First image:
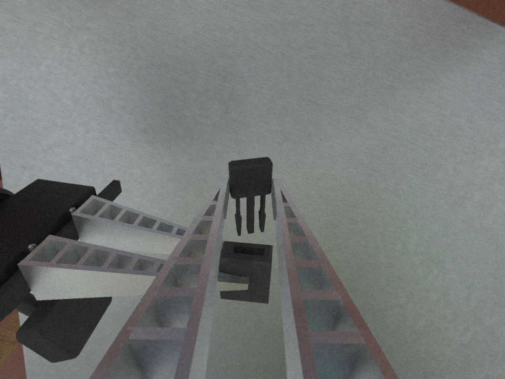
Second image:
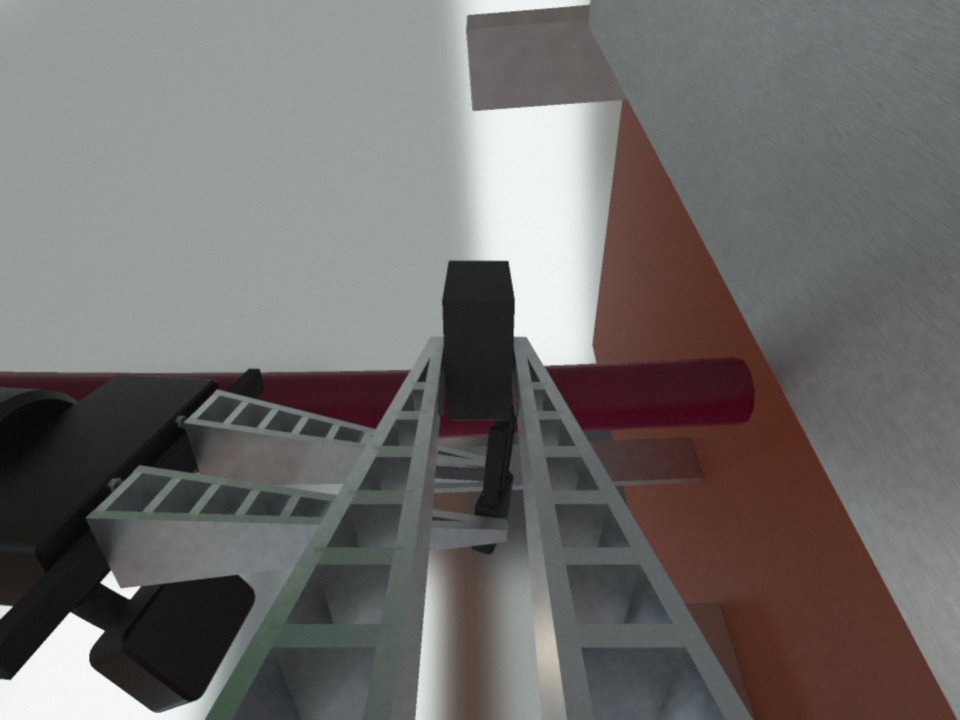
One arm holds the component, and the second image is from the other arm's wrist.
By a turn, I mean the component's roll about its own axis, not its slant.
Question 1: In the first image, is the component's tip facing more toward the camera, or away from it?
Away

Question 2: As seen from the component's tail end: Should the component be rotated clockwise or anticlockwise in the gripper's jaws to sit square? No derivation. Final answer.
Clockwise

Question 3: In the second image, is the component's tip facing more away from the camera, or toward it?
Toward

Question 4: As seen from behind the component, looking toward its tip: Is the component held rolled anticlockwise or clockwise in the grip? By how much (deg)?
Anticlockwise, 13°
